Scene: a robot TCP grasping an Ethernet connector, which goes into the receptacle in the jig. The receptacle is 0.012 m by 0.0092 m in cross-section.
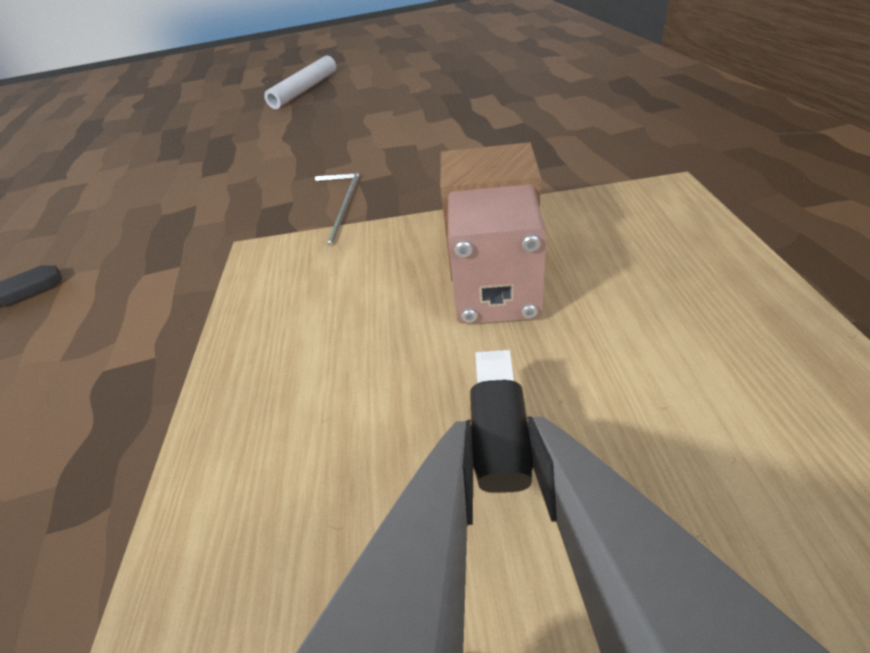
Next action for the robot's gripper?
Move the Ethernet connector 4 mm to the right and 3 mm further from the camera. Then slide it straight in.
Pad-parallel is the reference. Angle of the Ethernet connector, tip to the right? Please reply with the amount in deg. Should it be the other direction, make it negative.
0
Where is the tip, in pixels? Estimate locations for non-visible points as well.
(492, 357)
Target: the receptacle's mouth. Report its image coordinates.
(496, 293)
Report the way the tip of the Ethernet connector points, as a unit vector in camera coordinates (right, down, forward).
[0.01, -0.70, 0.72]
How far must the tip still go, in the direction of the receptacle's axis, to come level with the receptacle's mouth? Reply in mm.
37 mm
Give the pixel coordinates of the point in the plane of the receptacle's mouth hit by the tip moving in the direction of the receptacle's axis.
(486, 289)
